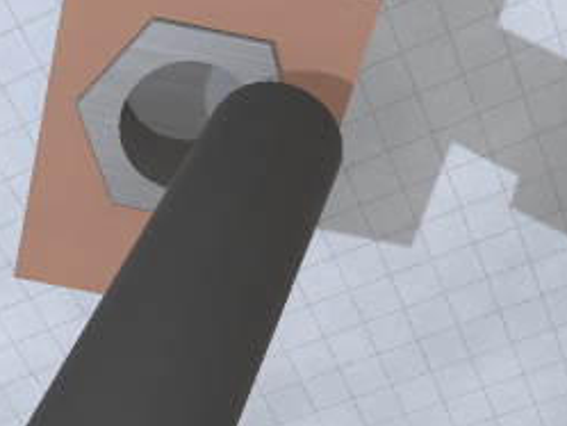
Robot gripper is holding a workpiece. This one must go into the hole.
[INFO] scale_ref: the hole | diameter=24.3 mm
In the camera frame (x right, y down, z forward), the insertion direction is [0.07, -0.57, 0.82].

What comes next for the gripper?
Tilt the workpiece's rear end 16° right and 2° to the near side, pivoting on its leading end. Move the workpiece 14 mm left and 2 mm to the near side. Then push it straight in.
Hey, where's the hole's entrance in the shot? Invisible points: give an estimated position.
(188, 128)
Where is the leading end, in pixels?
(273, 146)
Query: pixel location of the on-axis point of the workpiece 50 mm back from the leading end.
(192, 309)
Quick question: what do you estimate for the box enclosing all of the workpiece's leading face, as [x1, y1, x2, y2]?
[207, 81, 342, 206]
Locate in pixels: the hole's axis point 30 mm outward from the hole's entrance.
(189, 206)
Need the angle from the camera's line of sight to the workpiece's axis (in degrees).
30°
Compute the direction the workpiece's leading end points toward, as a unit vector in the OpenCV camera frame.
[0.34, -0.59, 0.73]
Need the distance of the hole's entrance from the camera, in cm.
22.2 cm
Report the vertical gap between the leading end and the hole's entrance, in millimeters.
6 mm
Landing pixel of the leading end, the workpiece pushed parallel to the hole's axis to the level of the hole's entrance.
(271, 132)
